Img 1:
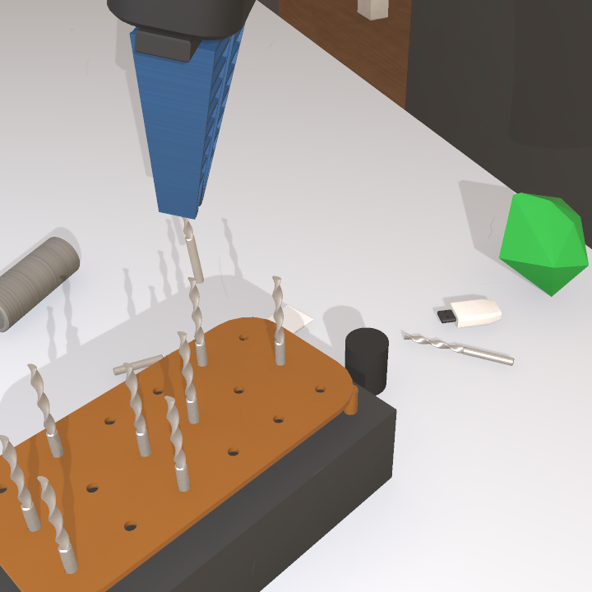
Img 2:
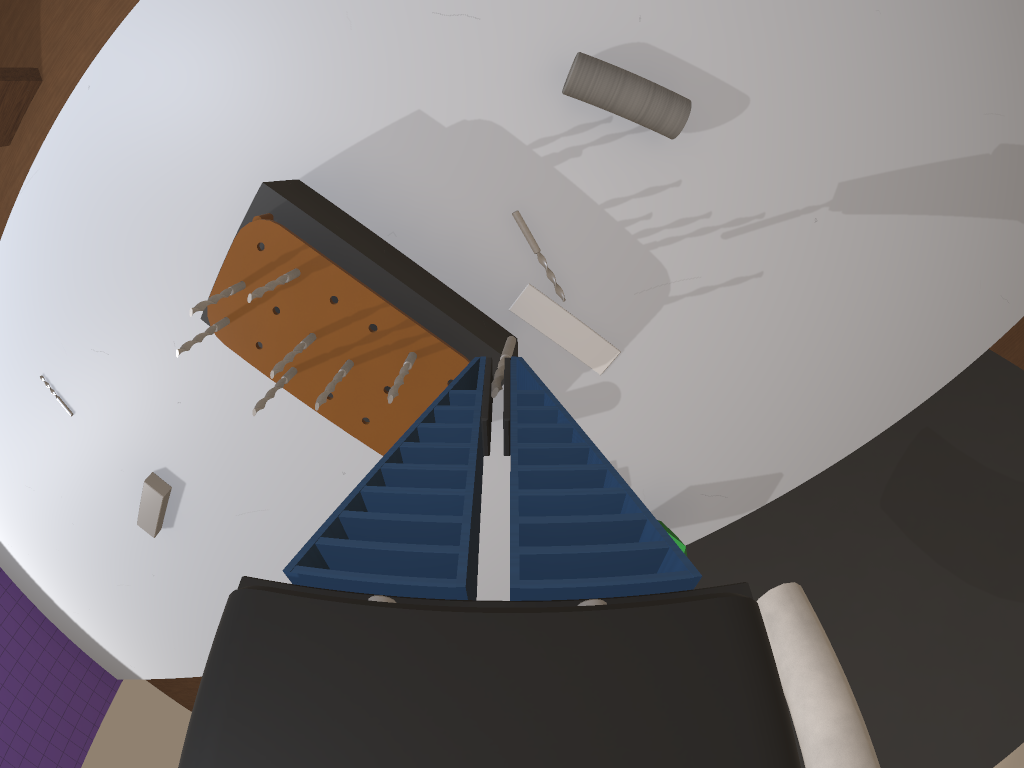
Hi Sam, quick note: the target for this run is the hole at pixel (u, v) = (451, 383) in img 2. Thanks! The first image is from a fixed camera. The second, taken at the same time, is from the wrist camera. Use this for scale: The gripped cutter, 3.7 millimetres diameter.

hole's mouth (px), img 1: (243, 337)
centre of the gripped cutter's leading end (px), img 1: (199, 281)
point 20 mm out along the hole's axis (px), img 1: (240, 295)
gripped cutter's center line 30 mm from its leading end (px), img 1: (186, 222)
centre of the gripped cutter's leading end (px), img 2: (511, 340)
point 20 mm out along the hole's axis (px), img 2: (445, 406)
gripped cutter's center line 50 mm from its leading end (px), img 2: (495, 390)
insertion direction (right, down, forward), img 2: [0.00, -0.44, 0.90]
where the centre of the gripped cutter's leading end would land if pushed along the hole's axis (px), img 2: (511, 334)
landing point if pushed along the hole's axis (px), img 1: (201, 294)

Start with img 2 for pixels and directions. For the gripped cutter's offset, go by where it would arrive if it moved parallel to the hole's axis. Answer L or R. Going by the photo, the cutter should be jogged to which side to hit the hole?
L

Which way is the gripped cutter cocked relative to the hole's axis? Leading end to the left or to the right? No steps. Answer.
right

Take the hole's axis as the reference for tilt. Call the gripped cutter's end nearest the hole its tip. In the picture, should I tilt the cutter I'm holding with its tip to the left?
Yes

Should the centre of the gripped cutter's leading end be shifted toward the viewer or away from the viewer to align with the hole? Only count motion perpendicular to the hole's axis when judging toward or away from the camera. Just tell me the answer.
away

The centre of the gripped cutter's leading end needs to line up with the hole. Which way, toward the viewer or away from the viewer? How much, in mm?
away, 26.3 mm

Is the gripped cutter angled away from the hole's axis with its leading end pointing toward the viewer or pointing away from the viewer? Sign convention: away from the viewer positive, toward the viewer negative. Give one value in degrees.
2

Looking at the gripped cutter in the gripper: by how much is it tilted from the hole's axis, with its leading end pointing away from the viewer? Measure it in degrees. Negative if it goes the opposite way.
2
